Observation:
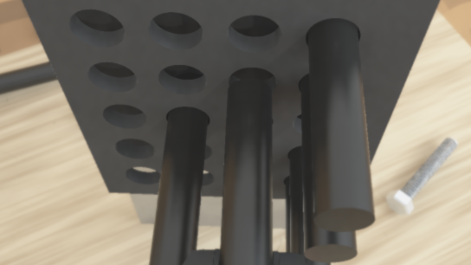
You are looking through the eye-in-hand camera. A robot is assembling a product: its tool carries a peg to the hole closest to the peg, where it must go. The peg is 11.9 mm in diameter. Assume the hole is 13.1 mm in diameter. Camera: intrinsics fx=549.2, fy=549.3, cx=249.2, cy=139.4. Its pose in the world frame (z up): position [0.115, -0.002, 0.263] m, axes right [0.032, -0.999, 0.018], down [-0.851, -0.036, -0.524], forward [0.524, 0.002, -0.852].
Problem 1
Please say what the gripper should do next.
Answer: Move the peg 0.7 mm to the right. Then slide it straight in.

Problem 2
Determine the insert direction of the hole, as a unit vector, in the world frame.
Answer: [1.00, 0.00, 0.00]

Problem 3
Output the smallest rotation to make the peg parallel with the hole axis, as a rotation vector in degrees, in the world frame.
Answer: [0, 1, -1]

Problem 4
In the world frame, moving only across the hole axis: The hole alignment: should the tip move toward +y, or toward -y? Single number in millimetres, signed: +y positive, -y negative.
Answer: -0.7
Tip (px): (249, 92)
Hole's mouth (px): (252, 82)
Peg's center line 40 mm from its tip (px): (246, 234)
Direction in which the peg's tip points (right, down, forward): [0.02, -0.86, 0.51]
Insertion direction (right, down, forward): [0.03, -0.85, 0.52]

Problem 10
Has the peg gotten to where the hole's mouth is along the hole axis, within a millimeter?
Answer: No
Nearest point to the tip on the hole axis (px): (252, 93)
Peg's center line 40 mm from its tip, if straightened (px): (244, 233)
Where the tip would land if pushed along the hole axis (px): (250, 81)
